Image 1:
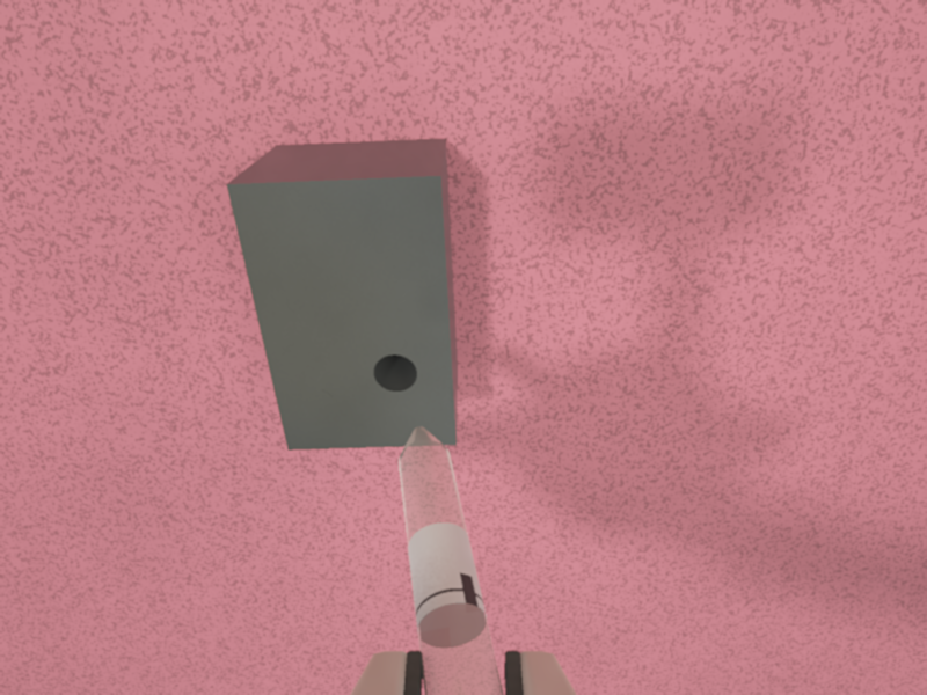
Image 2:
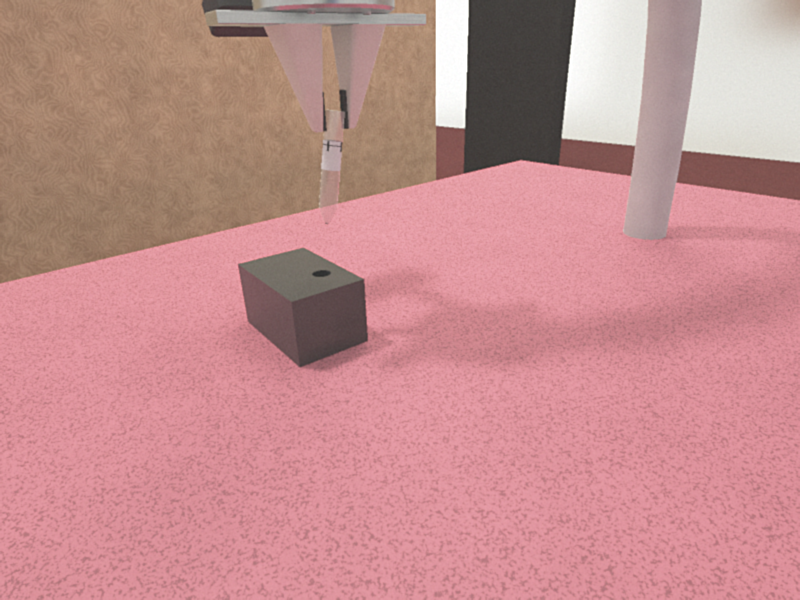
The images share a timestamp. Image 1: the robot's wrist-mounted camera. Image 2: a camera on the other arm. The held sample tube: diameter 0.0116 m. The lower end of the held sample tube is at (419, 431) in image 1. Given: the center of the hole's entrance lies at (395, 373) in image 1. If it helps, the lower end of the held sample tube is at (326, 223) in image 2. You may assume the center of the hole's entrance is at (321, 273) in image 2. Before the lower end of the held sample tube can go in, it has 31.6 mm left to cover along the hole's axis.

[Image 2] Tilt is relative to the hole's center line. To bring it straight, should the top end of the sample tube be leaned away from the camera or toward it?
Lean it 3 degrees toward the camera.

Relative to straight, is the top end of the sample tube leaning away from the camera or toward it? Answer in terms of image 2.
It leans 3 degrees away from the camera.

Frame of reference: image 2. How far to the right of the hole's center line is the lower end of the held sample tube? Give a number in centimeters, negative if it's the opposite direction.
0.66

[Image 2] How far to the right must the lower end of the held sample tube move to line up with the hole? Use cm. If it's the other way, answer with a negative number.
-0.66

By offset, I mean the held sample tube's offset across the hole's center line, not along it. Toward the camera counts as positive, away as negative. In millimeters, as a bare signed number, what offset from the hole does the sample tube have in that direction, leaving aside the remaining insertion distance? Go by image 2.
-7.1

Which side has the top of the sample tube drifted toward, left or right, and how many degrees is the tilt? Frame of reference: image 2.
Right, 9°

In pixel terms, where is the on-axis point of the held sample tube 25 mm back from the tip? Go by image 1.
(432, 507)

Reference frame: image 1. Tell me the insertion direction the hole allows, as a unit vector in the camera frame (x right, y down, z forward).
[0.00, -0.50, 0.87]

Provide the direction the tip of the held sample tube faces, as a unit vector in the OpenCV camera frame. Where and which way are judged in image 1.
[-0.17, -0.51, 0.85]

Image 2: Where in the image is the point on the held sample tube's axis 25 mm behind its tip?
(329, 185)

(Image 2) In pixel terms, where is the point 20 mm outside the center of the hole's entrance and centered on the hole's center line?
(318, 244)

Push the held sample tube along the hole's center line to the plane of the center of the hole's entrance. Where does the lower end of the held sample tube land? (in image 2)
(331, 268)

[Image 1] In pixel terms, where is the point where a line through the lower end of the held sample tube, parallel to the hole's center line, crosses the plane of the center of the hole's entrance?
(426, 363)

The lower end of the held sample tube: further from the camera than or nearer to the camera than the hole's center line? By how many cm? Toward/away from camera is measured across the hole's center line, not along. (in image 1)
Nearer, 0.49 cm
